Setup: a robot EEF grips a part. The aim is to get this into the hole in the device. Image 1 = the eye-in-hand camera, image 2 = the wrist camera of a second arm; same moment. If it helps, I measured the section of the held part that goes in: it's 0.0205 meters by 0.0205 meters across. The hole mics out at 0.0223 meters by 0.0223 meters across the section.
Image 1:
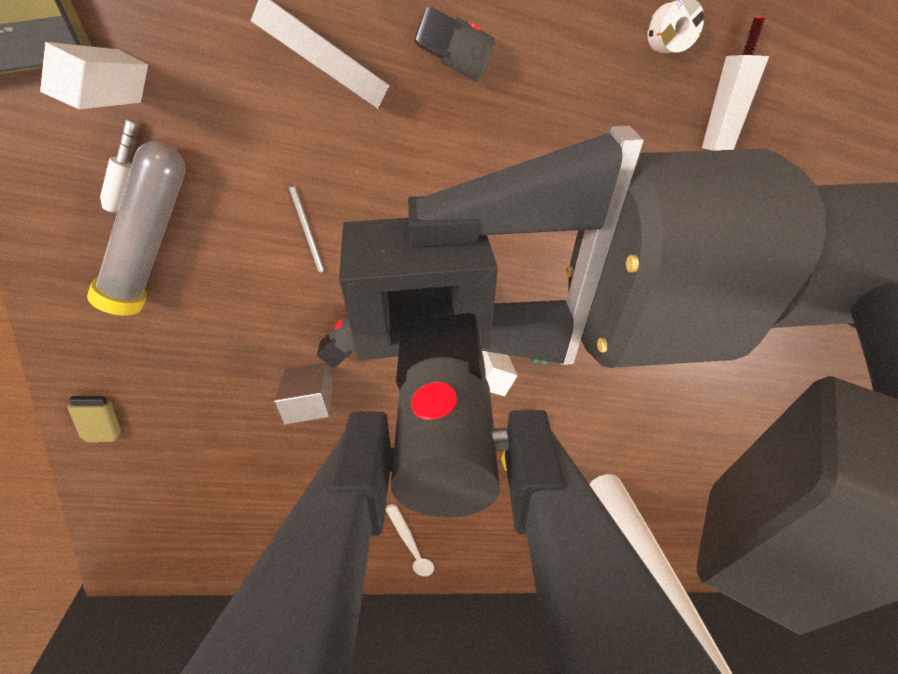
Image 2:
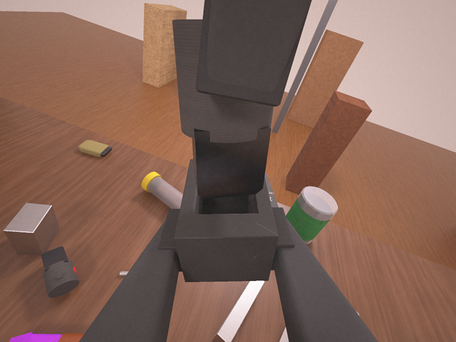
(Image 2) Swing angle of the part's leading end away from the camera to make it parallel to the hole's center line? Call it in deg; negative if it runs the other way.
7
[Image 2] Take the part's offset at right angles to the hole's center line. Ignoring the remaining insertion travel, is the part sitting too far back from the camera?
No.
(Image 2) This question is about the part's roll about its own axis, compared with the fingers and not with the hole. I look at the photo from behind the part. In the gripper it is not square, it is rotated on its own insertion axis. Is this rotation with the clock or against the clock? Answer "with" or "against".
against
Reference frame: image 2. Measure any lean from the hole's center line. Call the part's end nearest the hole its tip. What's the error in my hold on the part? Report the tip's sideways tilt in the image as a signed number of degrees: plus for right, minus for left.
-2°
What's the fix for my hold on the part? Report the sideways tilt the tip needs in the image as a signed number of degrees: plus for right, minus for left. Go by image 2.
2°
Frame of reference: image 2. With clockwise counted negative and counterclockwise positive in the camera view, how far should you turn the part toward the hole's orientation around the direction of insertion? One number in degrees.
-10°
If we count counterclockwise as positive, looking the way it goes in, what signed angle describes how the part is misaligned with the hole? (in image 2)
10°
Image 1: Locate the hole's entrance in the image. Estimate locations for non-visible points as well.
(424, 318)
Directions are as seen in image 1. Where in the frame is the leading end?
(445, 338)
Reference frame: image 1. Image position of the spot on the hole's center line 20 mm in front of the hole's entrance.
(430, 368)
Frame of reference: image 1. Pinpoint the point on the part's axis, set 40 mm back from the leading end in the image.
(445, 462)
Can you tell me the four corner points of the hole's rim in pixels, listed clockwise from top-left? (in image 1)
(383, 293), (460, 287), (459, 340), (391, 346)
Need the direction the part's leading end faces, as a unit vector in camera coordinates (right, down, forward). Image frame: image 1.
[-0.01, -0.70, 0.72]
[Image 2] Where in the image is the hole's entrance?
(225, 190)
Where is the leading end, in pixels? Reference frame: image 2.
(224, 181)
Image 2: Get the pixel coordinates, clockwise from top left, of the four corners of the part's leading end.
(198, 171), (242, 167), (255, 194), (202, 199)
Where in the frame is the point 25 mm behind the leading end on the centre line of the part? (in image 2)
(226, 111)
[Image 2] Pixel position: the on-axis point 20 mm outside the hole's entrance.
(224, 148)
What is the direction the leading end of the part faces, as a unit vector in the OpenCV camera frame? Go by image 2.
[-0.03, 0.85, 0.52]
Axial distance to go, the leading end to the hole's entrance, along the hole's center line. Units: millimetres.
9.5 mm
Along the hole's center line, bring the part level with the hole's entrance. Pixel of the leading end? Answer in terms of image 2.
(225, 200)
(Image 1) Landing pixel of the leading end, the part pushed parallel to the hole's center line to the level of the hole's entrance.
(441, 316)
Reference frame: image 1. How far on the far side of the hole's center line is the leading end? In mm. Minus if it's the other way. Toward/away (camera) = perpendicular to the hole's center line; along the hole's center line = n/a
0.4
